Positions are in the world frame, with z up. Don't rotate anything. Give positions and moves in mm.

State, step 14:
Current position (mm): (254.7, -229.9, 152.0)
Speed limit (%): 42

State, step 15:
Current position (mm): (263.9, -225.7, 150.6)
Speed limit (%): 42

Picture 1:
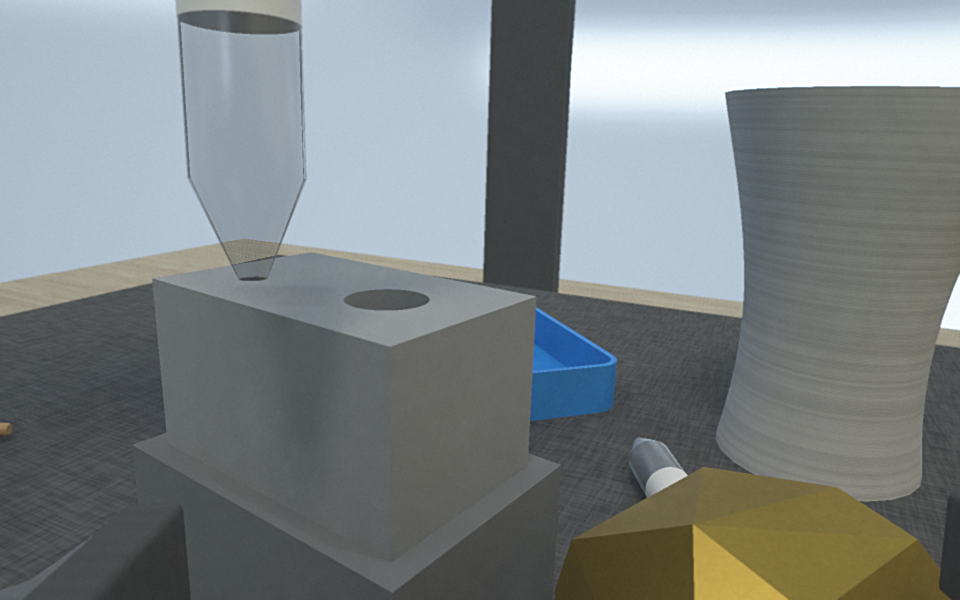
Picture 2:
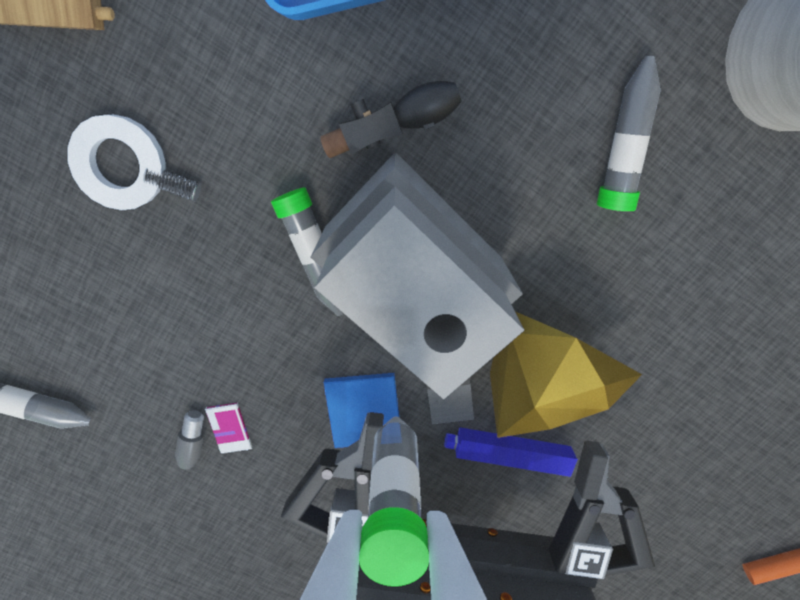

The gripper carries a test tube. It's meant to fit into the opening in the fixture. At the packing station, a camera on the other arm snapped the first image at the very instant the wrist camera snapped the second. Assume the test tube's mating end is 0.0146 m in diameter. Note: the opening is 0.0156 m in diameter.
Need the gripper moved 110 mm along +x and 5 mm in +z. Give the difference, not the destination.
(110.0, 0.0, 5.0)

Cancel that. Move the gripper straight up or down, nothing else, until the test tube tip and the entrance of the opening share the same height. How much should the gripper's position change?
(0.0, 0.0, -10.6)
